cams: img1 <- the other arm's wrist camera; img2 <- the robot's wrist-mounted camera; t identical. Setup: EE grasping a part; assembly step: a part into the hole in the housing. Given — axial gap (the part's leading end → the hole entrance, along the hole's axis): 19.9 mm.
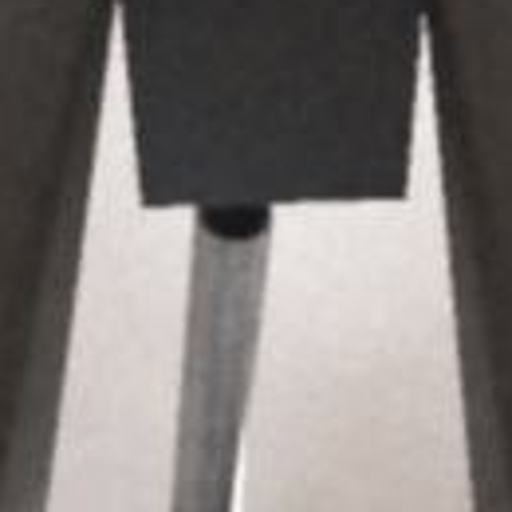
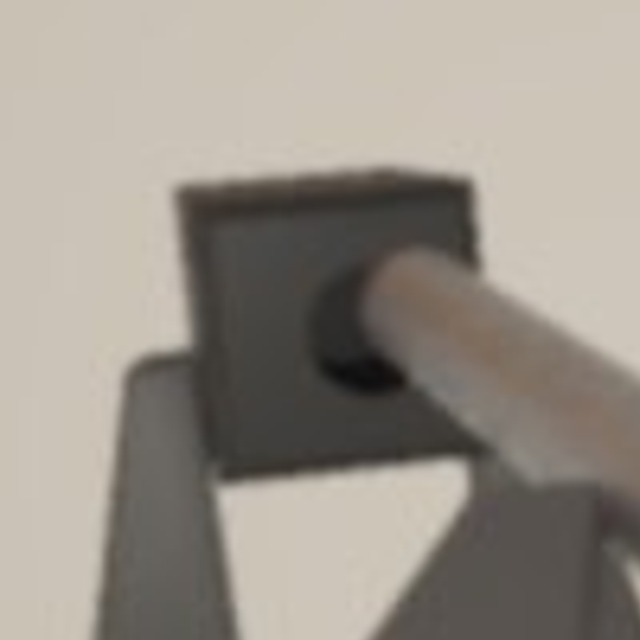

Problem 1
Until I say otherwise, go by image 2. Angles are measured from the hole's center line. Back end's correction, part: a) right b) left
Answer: b
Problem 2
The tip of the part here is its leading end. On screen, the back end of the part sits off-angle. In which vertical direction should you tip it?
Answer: Up
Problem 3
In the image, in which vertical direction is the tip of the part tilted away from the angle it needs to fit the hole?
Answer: Up
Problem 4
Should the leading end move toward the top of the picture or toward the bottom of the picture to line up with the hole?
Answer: down
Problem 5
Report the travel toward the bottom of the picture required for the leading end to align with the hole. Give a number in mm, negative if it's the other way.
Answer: 3.4
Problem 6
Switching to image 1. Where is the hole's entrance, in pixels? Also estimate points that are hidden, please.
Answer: (248, 115)
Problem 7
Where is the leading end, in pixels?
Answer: (234, 212)
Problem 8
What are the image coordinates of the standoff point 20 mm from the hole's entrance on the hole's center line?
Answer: (251, 238)
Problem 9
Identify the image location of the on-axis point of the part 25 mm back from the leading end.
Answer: (219, 359)
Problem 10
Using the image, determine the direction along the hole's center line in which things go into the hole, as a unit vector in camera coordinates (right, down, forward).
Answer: [0.00, -0.76, -0.65]
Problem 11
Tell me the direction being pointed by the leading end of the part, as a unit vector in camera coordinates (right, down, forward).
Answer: [0.09, -0.82, -0.57]
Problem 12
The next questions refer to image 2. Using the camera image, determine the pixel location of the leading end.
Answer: (419, 307)
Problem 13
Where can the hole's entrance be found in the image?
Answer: (373, 330)
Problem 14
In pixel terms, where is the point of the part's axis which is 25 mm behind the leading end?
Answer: (503, 369)
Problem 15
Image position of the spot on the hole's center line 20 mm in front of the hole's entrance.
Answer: (400, 352)
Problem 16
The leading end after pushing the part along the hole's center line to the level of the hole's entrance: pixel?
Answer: (390, 290)
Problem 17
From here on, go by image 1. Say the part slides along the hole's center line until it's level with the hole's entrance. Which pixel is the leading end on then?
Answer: (230, 90)
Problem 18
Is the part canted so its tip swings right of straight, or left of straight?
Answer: Right
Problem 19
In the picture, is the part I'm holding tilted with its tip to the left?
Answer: No
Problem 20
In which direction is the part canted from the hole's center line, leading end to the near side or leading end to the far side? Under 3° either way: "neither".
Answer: far side
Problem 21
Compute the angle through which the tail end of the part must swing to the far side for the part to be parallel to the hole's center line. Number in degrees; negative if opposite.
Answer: 6
